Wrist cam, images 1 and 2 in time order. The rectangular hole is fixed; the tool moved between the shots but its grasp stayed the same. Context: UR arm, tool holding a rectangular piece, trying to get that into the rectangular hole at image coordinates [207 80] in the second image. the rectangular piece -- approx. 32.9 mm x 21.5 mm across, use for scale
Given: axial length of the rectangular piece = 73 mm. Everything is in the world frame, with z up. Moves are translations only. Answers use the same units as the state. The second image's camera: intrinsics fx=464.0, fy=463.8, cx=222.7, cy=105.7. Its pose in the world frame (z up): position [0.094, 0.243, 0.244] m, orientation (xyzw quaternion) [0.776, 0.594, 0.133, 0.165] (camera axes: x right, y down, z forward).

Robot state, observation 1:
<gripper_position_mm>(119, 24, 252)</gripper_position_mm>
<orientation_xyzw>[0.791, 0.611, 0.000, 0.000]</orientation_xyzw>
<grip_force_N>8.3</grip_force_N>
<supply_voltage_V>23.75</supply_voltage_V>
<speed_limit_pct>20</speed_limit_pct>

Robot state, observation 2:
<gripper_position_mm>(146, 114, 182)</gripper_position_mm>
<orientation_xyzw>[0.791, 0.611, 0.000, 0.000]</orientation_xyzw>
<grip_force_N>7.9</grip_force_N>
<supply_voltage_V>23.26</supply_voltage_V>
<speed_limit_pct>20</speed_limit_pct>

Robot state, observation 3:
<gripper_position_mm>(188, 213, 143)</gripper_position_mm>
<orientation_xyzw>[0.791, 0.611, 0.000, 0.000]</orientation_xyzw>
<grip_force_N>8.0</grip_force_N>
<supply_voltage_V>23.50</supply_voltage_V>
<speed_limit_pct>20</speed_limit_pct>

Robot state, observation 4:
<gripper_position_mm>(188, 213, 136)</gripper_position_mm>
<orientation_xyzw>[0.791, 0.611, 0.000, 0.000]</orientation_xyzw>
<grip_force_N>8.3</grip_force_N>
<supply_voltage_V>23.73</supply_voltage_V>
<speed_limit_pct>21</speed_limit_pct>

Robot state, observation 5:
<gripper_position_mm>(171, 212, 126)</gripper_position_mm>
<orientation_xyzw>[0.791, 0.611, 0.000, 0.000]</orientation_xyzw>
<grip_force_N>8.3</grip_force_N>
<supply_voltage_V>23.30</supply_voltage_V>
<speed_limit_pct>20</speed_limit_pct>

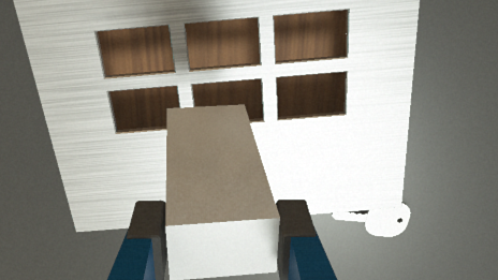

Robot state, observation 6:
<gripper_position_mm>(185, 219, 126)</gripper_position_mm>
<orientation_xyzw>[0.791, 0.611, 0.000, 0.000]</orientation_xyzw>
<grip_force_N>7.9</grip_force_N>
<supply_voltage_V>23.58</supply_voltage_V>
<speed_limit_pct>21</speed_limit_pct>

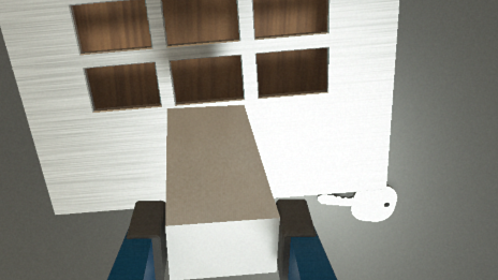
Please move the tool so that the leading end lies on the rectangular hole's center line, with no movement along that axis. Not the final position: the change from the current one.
(-8, 2, 0)
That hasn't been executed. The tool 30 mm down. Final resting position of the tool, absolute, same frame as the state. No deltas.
(185, 219, 96)
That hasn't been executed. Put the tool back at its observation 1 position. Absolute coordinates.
(119, 24, 252)
